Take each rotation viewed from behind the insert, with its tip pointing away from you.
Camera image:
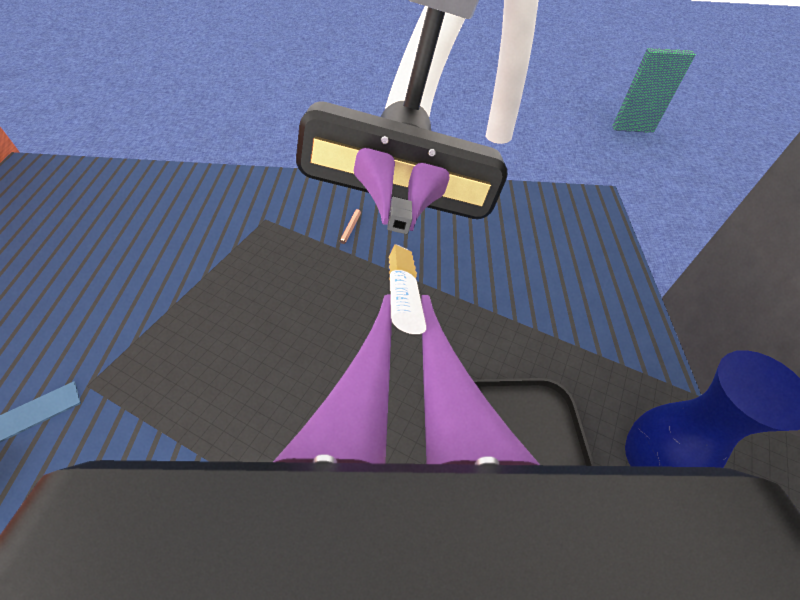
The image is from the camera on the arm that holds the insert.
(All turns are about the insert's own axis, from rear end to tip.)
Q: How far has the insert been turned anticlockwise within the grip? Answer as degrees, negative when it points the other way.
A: -25
